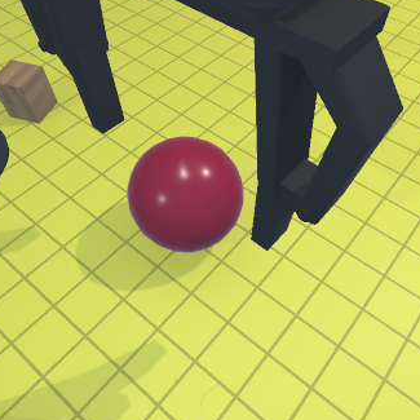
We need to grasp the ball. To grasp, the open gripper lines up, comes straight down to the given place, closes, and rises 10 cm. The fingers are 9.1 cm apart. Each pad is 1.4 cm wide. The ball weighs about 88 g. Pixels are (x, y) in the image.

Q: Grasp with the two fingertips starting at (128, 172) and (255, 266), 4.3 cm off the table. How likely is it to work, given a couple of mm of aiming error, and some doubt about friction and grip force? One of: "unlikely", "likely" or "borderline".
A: borderline
